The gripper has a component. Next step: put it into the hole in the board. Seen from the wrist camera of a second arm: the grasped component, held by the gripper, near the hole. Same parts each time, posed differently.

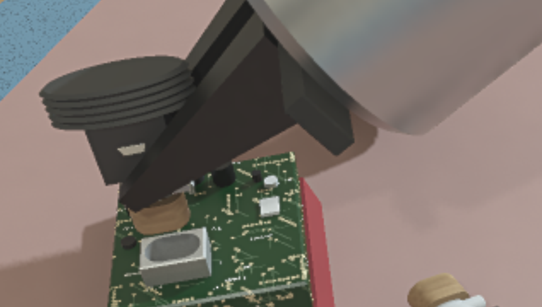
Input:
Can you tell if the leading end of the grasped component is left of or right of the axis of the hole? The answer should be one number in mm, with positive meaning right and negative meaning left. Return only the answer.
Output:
0.0
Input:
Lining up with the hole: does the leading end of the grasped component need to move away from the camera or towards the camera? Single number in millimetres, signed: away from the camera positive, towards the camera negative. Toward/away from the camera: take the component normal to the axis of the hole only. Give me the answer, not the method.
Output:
0.0
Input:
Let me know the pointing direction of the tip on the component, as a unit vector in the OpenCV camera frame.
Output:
[0.18, 0.66, 0.73]

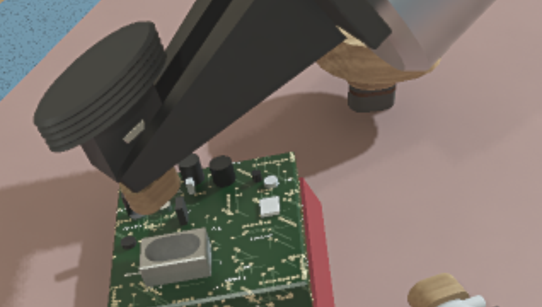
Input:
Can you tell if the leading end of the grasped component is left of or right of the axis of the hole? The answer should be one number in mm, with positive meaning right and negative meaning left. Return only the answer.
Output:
+0.6
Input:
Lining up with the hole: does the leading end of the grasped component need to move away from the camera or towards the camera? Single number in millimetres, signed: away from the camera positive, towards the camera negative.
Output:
-1.8
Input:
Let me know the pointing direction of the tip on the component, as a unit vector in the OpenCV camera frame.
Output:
[0.20, 0.47, 0.86]

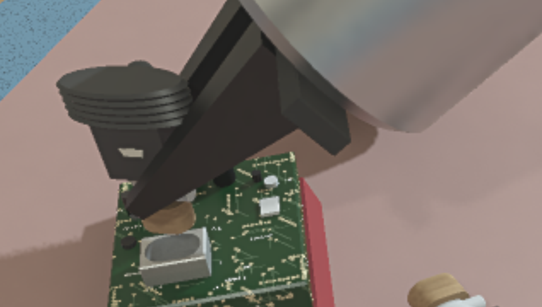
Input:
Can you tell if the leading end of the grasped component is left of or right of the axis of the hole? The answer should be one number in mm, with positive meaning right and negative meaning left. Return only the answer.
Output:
+1.8
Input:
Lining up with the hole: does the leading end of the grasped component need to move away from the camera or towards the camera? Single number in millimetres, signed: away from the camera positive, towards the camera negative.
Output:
-4.6
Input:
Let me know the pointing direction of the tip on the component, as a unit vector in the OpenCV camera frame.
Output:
[0.19, 0.66, 0.72]
